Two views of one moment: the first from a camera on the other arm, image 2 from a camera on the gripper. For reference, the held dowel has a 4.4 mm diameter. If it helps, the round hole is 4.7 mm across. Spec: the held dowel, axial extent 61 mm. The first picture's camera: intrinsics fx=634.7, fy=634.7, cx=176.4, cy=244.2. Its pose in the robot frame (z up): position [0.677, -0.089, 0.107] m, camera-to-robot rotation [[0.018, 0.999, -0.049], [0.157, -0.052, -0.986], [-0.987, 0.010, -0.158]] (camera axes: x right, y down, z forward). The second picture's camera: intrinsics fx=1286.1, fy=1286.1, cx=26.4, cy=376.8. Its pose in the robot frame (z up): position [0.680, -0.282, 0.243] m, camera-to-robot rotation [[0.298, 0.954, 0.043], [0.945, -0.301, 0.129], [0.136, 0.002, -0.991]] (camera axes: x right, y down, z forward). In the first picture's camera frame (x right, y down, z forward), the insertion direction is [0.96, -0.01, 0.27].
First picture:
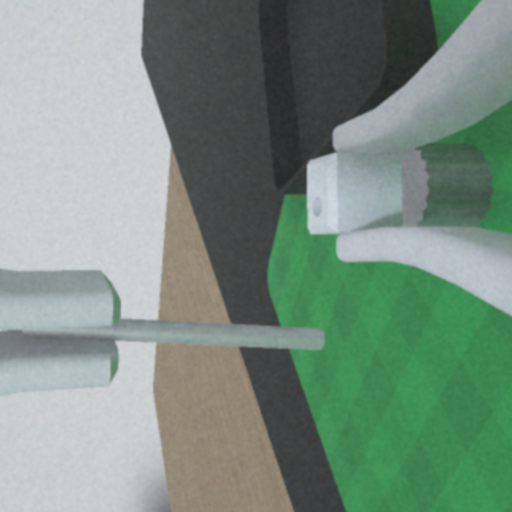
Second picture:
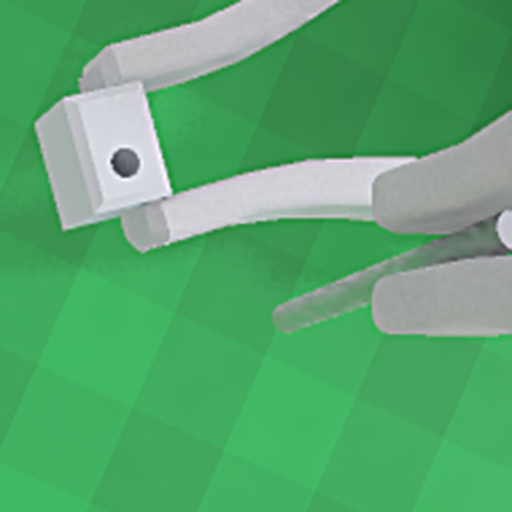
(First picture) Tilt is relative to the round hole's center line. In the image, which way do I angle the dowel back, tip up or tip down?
Tip up
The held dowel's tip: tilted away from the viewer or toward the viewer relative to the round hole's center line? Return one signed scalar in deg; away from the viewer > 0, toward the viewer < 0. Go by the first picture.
-1
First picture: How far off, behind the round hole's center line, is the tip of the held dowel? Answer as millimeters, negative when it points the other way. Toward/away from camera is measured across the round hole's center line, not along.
-14
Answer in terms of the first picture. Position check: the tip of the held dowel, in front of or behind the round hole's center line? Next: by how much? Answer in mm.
in front, 14 mm
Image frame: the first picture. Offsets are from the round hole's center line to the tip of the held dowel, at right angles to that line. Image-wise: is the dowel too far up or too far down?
Too far down
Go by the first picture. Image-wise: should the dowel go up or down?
Up
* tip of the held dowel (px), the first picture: [319, 339]
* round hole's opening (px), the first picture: [317, 206]
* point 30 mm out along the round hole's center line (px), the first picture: [197, 205]
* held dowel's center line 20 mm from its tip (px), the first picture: [230, 334]
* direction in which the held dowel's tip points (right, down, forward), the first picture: [0.97, 0.08, 0.24]
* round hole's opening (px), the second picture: [125, 162]
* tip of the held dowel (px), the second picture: [286, 318]
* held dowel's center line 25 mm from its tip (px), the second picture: [360, 289]
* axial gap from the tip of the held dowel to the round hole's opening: 8 mm
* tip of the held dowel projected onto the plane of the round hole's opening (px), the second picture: [263, 322]
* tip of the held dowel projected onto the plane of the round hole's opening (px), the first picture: [353, 337]
